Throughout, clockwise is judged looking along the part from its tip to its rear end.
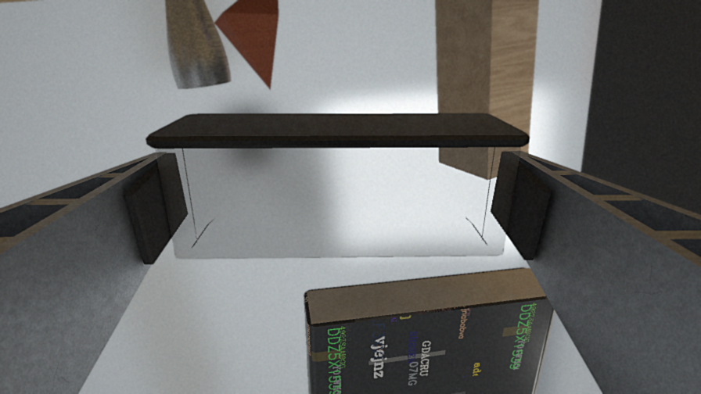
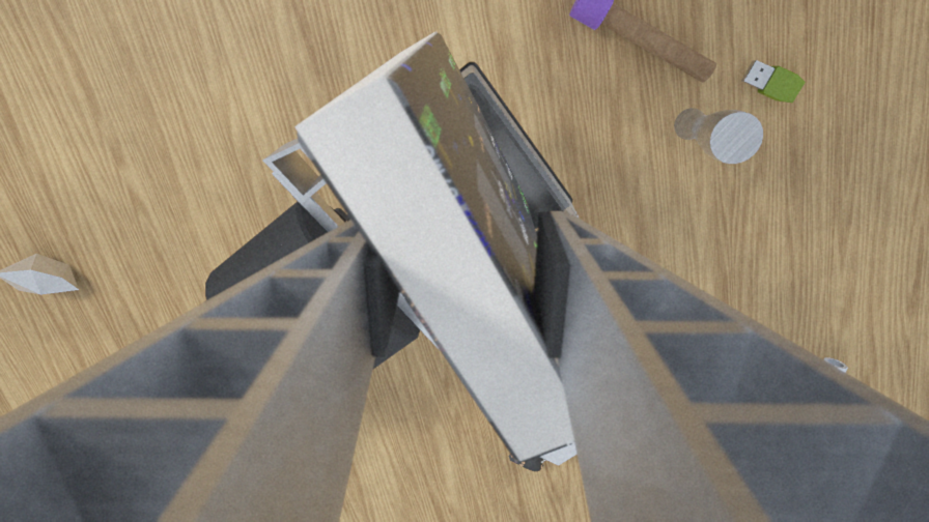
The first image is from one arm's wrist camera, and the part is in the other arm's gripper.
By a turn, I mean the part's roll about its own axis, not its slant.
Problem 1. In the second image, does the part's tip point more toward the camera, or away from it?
away
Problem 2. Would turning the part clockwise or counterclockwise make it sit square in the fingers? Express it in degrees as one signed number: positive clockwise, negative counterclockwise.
-28.7
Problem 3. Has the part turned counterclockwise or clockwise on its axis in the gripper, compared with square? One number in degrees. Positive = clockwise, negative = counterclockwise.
28.7
